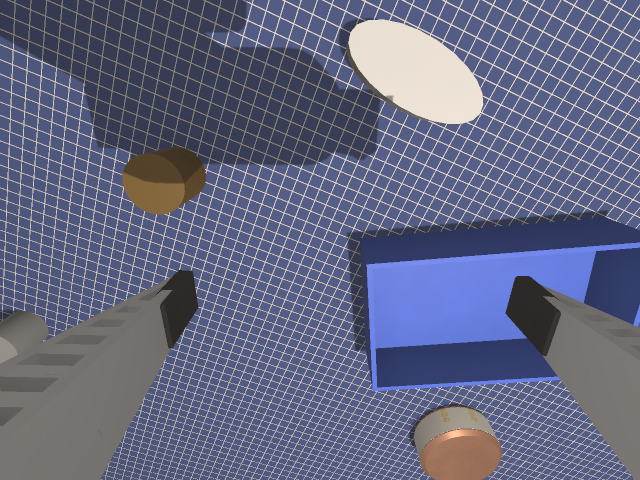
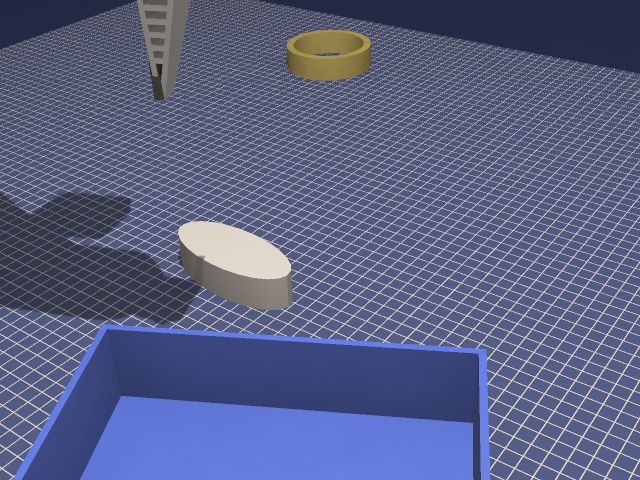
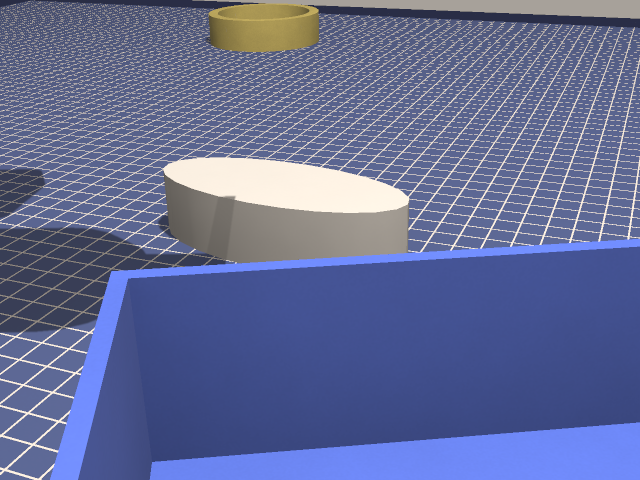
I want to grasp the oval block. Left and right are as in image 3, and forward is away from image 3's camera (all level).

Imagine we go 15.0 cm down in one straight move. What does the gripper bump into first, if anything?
Nothing
